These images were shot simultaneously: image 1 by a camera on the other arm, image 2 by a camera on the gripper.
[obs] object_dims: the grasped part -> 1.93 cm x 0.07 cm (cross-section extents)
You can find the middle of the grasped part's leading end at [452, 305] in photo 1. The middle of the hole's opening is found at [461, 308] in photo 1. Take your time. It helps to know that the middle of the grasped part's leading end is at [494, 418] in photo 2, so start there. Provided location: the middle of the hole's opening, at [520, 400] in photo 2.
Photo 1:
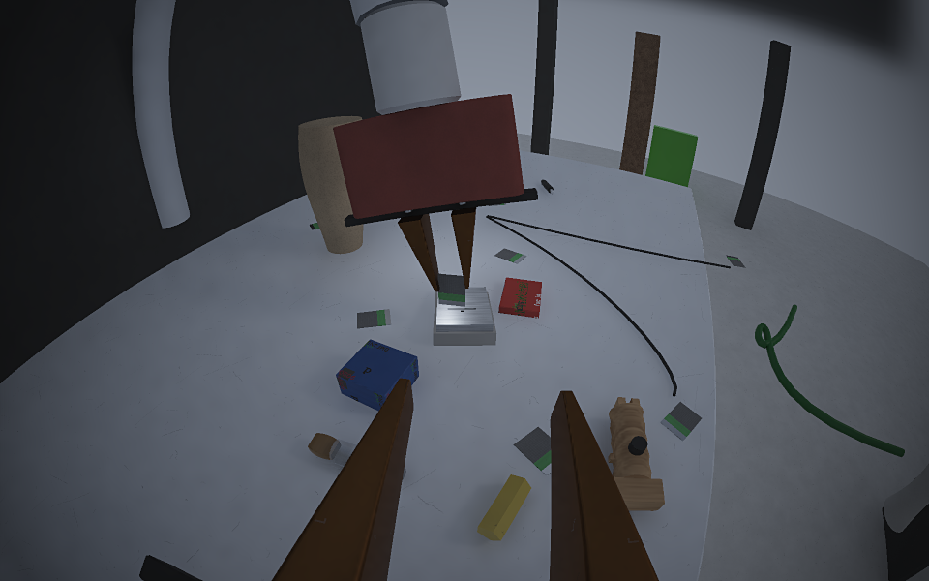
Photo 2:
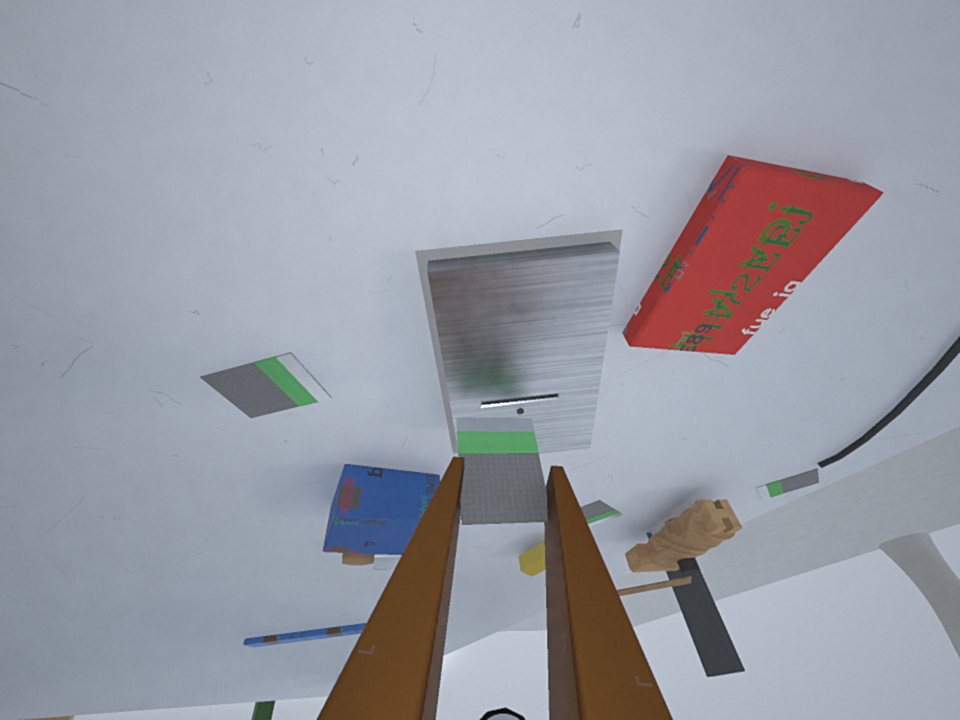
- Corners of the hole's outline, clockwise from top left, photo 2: [481, 402], [558, 394], [558, 398], [481, 406]
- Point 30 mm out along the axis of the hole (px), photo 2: [544, 505]
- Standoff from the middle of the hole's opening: 3.9 mm
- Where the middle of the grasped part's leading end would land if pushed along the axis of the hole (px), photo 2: [492, 407]
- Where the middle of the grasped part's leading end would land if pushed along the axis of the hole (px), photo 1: [452, 309]
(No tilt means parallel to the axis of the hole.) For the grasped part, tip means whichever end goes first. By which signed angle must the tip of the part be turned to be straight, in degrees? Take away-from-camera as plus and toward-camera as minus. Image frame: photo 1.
-10°
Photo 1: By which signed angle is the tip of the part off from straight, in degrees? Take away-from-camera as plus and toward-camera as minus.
+10°
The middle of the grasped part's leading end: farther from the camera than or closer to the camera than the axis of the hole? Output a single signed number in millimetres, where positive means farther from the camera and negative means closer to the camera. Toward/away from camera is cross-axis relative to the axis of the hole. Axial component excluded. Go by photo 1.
-1.6
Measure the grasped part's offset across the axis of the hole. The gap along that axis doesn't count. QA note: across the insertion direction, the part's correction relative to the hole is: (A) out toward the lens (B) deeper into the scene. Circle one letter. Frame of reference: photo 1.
B
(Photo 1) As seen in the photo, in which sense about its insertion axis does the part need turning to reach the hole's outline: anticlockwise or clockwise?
anticlockwise
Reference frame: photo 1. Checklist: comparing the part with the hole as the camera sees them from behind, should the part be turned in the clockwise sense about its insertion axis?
No
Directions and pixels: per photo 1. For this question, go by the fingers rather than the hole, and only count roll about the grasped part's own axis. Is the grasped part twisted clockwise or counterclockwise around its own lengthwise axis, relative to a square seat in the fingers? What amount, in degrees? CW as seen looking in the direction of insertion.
7 degrees clockwise
